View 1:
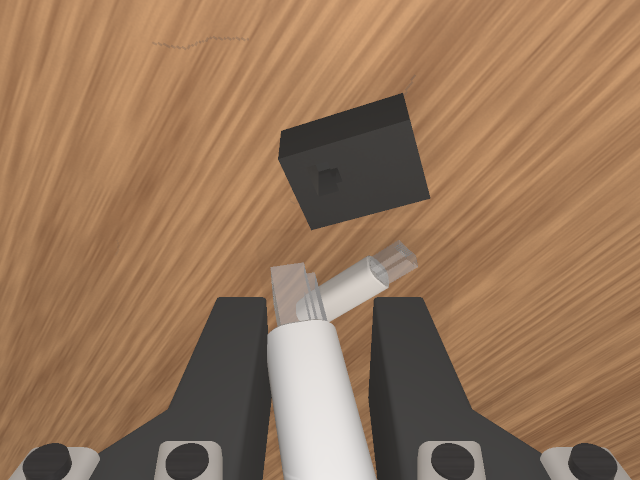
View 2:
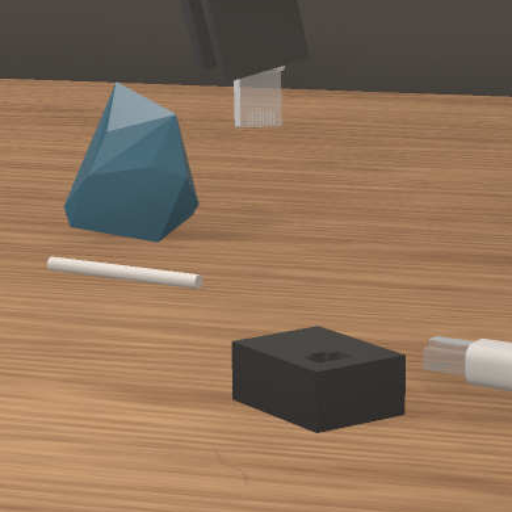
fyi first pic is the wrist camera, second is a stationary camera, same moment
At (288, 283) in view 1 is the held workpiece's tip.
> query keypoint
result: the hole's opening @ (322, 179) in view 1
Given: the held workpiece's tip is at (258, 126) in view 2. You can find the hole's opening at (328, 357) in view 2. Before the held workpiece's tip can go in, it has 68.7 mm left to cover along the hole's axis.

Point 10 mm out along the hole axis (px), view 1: (323, 197)
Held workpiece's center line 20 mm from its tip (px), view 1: (305, 366)
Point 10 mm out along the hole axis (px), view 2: (328, 323)
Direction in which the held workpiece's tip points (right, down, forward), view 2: [0.02, 1.00, 0.03]
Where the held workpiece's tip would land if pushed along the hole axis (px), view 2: (260, 369)
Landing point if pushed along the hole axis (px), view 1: (298, 118)
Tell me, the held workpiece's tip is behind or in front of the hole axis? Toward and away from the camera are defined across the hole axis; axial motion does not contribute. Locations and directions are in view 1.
In front
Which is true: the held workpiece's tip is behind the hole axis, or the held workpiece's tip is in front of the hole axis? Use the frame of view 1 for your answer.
In front
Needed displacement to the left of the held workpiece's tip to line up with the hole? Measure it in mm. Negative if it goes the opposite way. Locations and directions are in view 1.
-8.1
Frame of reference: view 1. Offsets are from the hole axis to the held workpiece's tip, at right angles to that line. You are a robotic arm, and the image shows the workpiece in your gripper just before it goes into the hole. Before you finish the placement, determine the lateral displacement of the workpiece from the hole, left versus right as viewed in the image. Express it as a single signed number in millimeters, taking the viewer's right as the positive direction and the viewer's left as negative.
-8.1 mm
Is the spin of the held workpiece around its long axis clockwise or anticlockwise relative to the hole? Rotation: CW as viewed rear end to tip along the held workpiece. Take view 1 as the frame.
Clockwise
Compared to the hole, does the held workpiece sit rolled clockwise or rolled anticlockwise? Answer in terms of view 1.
Clockwise
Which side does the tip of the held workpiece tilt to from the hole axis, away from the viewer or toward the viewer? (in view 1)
Toward
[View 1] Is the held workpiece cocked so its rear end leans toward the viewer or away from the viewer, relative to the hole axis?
Away
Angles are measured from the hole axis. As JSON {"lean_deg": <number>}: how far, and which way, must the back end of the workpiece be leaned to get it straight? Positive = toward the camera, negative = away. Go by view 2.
{"lean_deg": 11}
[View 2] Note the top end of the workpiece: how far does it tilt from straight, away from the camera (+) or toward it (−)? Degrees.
11°
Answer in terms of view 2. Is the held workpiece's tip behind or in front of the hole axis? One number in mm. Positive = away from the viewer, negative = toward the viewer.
-13.2
